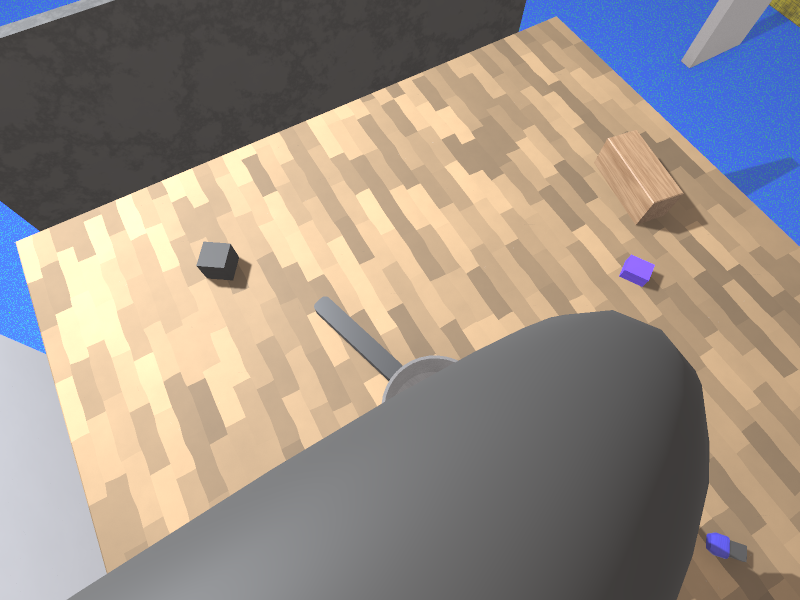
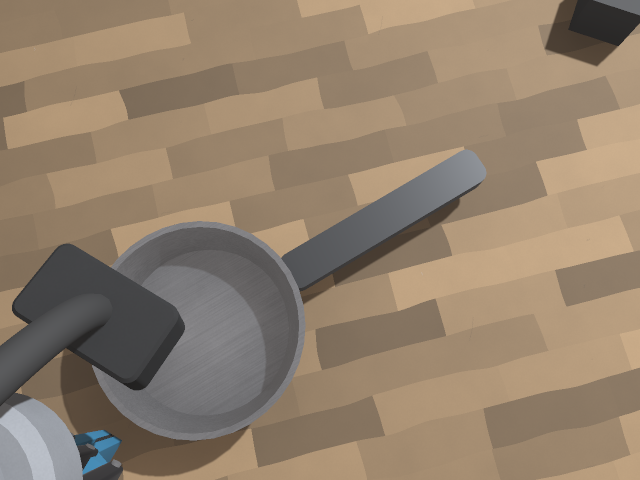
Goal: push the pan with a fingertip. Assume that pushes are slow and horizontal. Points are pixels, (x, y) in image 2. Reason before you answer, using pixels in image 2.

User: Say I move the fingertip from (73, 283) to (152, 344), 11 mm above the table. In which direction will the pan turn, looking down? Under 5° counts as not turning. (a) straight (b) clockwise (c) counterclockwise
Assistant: Center of mass: (223, 317)
Looking along the push, its line passes 37 mm right of the center of mass.
Pushing on the right turns it counterclockwise.
Answer: c
